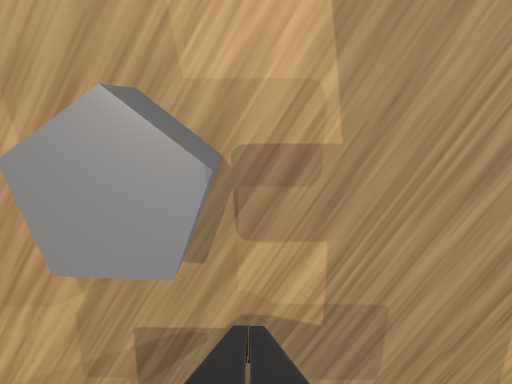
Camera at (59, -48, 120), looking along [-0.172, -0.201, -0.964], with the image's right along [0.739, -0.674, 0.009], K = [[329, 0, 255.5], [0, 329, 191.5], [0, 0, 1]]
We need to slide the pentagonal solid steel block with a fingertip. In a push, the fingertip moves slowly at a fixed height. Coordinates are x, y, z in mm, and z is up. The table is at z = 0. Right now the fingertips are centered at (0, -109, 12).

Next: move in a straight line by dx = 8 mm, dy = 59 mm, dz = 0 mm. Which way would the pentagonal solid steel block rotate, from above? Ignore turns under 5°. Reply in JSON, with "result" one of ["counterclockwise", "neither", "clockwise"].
{"result": "neither"}
